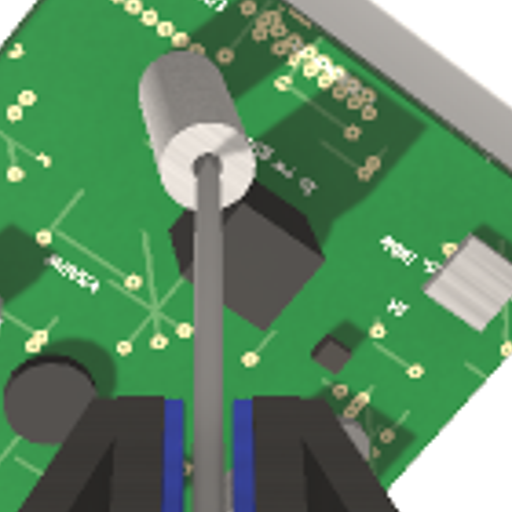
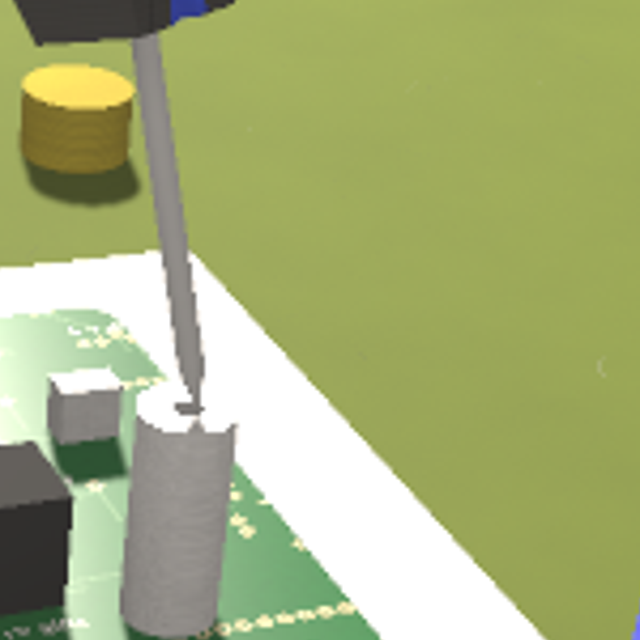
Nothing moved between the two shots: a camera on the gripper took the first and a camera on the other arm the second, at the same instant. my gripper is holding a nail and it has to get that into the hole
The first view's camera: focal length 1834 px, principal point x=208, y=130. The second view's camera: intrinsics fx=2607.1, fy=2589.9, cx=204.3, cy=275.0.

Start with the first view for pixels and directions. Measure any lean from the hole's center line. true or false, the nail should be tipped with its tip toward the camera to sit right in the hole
false
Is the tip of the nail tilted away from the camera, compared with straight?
No
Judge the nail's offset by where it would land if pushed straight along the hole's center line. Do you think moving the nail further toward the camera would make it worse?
Yes
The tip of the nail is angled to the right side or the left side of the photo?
It is angled to the right side.
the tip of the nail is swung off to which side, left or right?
right
